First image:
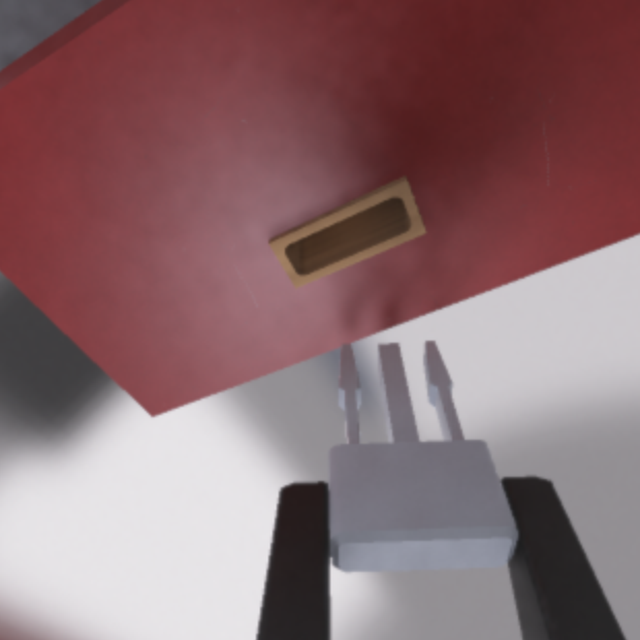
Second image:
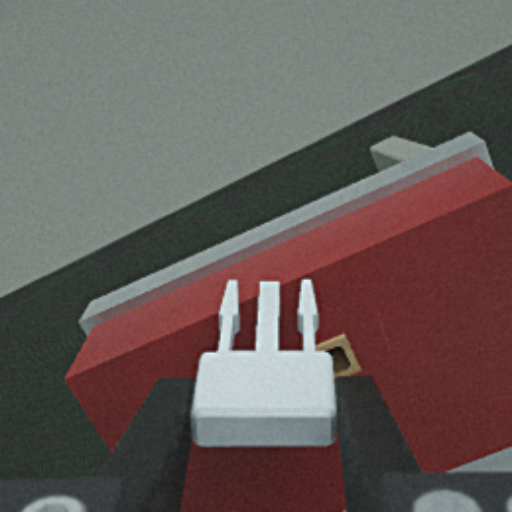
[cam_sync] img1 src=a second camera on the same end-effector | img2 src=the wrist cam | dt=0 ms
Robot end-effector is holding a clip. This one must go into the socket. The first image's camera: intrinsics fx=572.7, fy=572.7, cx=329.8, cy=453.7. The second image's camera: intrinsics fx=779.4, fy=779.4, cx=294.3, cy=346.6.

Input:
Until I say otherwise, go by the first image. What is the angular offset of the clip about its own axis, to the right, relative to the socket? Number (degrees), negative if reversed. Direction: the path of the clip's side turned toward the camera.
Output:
24
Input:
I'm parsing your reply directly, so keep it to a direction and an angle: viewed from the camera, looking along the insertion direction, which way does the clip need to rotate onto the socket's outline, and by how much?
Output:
counterclockwise 24°
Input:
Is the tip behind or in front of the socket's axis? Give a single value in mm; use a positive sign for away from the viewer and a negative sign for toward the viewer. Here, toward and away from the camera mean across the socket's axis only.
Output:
21.6
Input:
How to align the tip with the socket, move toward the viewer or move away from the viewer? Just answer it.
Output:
Toward
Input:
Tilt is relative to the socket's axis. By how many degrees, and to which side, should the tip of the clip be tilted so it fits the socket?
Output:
2° to the right
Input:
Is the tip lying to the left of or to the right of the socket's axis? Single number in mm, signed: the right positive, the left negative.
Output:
5.4
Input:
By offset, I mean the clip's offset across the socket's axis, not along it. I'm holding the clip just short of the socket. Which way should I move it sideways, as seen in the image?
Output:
Left.
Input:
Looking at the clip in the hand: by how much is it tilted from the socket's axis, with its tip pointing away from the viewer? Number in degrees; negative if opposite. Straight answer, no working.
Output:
8
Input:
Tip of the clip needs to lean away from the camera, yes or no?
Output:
No
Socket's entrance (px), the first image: (346, 238)
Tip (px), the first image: (387, 353)
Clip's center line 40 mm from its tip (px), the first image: (416, 514)
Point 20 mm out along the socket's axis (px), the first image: (350, 314)
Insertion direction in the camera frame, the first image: [-0.01, -0.77, 0.64]
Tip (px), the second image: (269, 290)
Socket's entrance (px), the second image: (304, 373)
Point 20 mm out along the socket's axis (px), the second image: (308, 417)
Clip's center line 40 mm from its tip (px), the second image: (265, 405)
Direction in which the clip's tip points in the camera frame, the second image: [-0.01, -0.53, 0.85]
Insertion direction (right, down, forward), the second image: [-0.03, -0.41, 0.91]
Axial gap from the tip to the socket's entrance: 3.4 mm
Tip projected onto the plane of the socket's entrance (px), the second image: (269, 285)
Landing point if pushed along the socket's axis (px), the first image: (386, 341)
